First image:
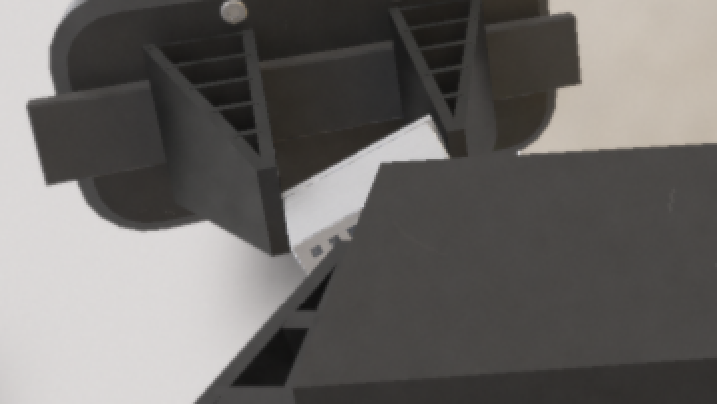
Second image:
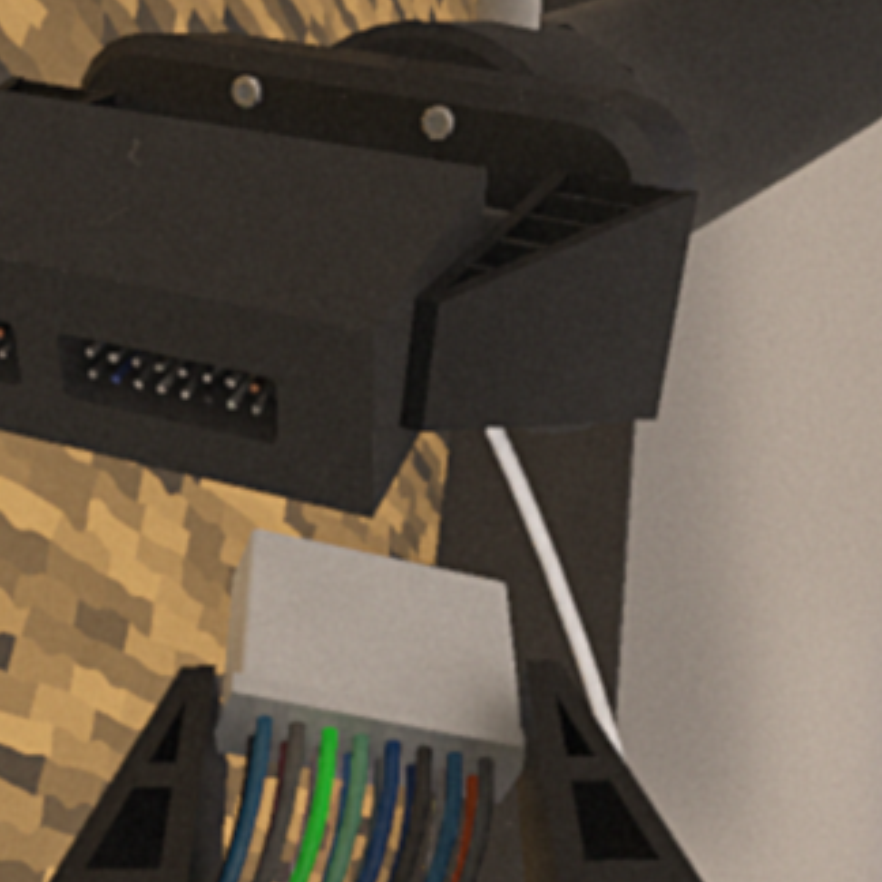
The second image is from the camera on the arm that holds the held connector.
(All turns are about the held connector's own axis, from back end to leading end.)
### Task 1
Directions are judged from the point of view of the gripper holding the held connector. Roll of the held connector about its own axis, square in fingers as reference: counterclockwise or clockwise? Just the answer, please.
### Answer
clockwise
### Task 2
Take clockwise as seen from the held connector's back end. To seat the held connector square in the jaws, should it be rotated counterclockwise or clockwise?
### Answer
counterclockwise
